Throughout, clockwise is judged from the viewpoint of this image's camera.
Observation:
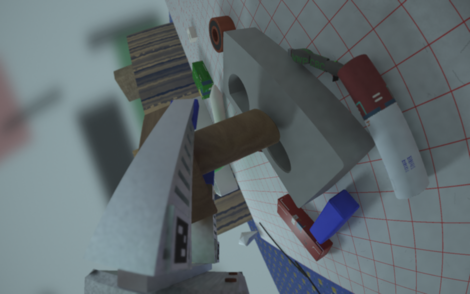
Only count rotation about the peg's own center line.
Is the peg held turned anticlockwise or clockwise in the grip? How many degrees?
anticlockwise, 30°
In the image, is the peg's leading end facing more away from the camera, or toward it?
away
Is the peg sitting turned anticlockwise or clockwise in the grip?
anticlockwise
